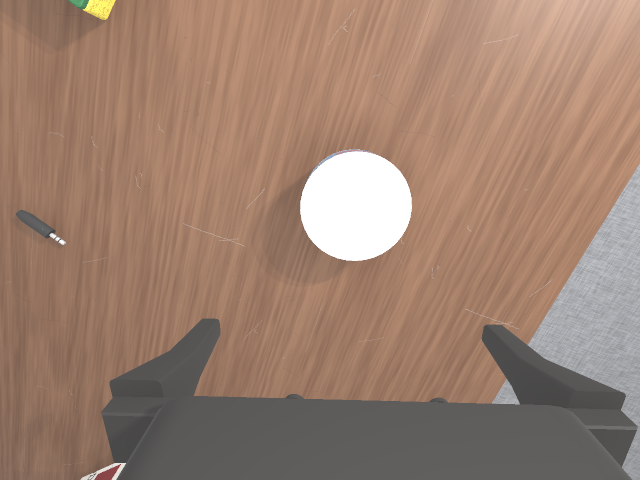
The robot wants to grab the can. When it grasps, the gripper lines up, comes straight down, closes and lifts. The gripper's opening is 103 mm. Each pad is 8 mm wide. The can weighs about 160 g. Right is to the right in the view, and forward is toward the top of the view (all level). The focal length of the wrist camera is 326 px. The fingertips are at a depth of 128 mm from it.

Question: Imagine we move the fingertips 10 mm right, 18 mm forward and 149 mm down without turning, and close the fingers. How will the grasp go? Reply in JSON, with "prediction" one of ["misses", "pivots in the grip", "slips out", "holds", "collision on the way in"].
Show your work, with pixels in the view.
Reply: Open fingertips: (288, 203) and (415, 205)
Their height above the table: 19 mm
Way in: clear.
The fingers overlap it by 16 mm from their tips.
Width at the pads: 84 mm
Once gripped, the pads press on it head-on.
Weight: about 160 g
Center of mass: (353, 204), 1 mm horizontally from the middle of where it's gripped
The pads can hold that.
Answer: {"prediction": "holds"}

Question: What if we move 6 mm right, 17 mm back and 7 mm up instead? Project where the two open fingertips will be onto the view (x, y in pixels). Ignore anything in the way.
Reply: (234, 374) and (499, 380)

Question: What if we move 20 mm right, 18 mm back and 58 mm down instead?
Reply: (288, 297) and (467, 300)

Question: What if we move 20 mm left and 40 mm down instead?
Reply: (206, 281) and (407, 285)
